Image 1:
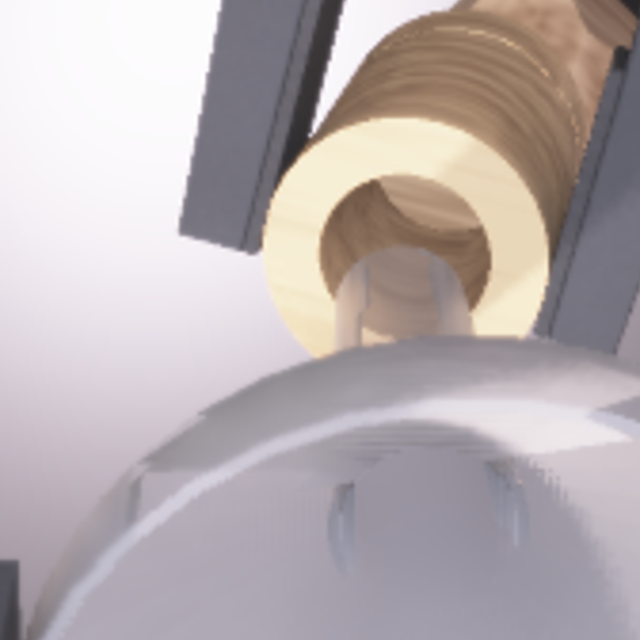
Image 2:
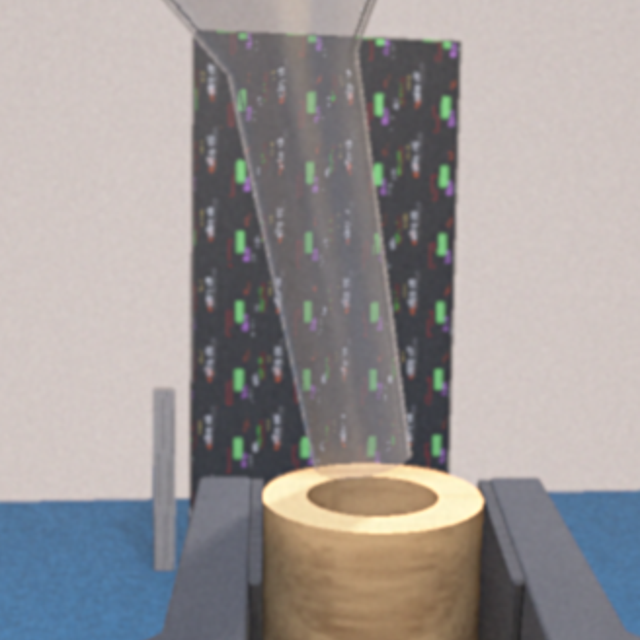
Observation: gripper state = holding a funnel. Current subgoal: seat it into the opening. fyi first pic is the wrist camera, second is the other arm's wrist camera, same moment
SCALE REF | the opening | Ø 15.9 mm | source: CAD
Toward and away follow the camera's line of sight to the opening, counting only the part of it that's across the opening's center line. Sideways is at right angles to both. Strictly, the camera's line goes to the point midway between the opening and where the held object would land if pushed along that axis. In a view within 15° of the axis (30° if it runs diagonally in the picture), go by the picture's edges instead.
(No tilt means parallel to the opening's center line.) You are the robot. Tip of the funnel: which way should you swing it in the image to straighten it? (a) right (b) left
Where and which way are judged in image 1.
a
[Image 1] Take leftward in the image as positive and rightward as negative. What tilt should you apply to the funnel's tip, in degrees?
-10°
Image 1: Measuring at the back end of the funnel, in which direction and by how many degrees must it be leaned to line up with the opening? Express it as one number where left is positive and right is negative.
+10°
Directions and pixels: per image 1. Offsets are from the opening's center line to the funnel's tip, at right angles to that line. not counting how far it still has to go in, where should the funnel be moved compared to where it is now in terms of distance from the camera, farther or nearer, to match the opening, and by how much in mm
nearer, 3.4 mm
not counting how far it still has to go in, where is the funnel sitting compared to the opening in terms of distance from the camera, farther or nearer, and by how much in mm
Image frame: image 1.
farther, 3.4 mm
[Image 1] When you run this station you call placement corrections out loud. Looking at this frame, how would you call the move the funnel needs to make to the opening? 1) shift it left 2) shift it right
1
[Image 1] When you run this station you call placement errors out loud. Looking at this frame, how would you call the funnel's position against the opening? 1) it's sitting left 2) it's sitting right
2
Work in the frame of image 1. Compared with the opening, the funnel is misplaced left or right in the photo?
Right
